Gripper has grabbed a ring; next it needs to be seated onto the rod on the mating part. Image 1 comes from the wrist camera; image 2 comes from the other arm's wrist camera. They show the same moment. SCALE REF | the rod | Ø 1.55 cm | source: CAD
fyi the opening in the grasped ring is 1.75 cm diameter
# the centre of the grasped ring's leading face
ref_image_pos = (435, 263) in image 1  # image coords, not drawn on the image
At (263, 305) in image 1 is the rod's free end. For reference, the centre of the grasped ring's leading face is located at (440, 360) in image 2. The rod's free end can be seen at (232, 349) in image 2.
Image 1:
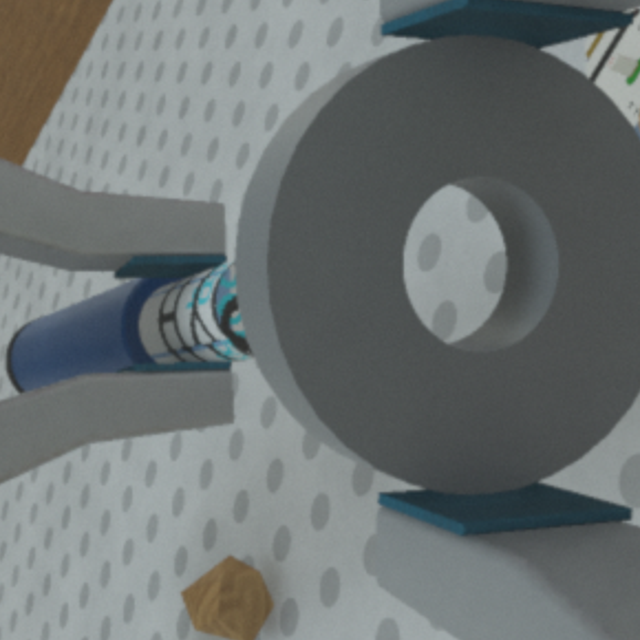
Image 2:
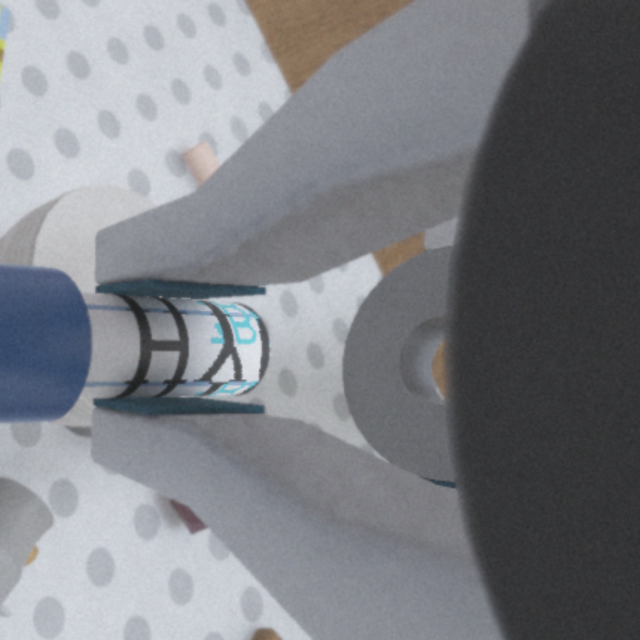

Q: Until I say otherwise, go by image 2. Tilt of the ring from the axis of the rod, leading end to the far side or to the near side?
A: Far side
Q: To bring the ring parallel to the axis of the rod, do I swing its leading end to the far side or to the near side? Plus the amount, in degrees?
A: Near side, 4 degrees
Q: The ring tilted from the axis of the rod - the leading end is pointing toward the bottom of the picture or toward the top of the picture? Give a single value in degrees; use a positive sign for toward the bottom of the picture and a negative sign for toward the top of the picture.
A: -8
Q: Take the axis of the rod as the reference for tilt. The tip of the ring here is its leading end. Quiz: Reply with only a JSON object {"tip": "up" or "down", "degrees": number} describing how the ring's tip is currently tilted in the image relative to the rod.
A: {"tip": "up", "degrees": 8}
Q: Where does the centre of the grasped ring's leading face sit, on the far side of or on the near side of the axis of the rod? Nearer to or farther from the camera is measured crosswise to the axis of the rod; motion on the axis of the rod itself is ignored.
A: Near side
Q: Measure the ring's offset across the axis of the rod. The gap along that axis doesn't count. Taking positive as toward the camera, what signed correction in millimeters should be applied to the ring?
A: -3.3 mm
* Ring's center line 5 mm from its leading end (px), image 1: (458, 264)
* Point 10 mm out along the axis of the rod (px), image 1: (292, 297)
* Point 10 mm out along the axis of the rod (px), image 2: (274, 350)
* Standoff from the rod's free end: 52.8 mm
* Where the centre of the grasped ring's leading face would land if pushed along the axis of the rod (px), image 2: (247, 356)
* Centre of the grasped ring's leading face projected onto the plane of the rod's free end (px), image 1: (244, 312)
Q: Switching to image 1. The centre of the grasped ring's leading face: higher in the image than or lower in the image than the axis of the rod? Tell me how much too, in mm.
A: Lower, 0.3 mm
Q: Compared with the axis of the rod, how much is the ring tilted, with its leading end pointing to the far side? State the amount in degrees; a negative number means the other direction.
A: 6
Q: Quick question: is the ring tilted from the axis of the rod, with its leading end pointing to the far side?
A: Yes
